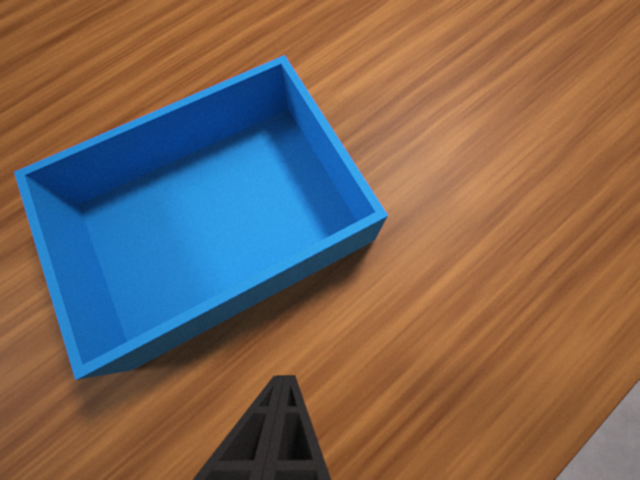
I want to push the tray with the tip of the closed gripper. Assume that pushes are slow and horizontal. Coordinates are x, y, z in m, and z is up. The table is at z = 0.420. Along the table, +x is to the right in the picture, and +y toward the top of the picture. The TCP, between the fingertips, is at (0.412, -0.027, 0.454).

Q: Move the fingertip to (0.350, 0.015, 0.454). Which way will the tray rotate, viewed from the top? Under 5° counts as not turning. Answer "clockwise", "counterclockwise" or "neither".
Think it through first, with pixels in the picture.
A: The push goes from (285, 393) to (143, 286).
In the picture, it goes mostly left.
The center of mass is at (213, 213). Projected to the push's height, it's at (199, 197).
The push's line passes below the center of mass.
Pushing left, below the center of mass, turns it clockwise.
Answer: clockwise

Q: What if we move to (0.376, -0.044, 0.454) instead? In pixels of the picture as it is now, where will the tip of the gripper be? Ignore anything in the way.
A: (188, 440)

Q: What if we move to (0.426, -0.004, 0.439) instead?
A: (321, 331)
